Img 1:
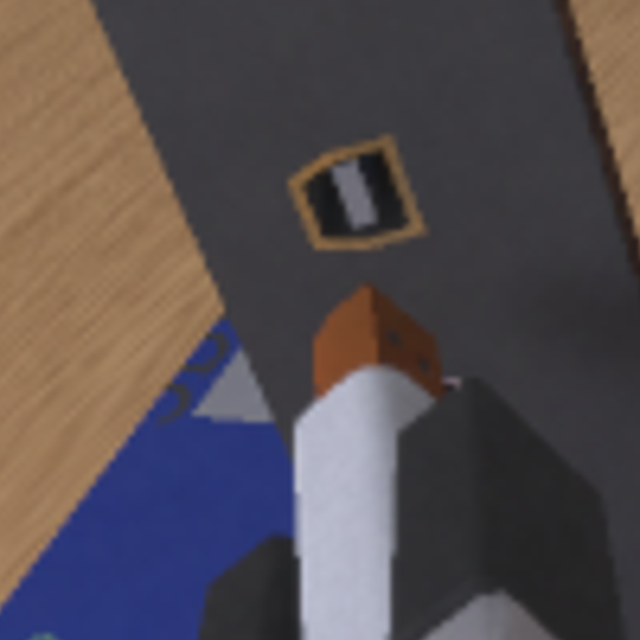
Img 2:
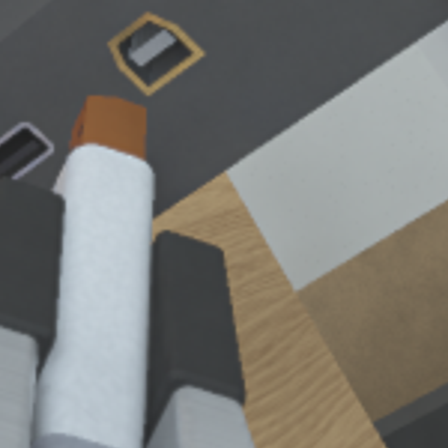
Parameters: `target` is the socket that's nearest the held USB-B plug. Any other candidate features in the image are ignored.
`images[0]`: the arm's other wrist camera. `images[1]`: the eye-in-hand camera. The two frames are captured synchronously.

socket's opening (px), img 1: [354, 199]
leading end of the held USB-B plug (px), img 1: [369, 335]
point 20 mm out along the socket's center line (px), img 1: [358, 346]
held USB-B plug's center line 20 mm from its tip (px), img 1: [390, 508]
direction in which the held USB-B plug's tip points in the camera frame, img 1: [-0.11, -0.42, 0.90]
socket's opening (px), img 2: [152, 51]
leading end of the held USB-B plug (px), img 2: [107, 121]
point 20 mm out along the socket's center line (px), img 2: [140, 144]
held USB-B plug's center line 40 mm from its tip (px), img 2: [81, 393]
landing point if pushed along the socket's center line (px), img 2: [116, 71]
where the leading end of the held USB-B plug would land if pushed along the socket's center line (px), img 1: [366, 255]

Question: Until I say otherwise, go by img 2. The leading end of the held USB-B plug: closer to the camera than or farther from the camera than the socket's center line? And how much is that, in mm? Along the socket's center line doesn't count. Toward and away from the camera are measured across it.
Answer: farther, 4.0 mm

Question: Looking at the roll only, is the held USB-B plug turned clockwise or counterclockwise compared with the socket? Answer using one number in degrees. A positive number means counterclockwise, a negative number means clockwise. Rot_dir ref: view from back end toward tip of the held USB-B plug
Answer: 26

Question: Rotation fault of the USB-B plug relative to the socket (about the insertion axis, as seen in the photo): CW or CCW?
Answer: CCW

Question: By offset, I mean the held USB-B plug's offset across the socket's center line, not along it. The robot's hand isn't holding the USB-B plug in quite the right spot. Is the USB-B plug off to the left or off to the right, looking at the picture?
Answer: It's off to the left.

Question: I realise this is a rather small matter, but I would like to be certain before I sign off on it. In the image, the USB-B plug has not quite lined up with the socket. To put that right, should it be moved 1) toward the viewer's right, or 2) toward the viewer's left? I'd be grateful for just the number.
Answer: 1

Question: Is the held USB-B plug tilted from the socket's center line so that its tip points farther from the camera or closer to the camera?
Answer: closer

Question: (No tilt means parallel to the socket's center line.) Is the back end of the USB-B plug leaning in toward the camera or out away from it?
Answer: away

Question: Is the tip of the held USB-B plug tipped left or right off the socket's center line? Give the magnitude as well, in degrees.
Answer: left, 3 degrees

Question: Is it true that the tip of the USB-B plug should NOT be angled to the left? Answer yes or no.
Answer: yes
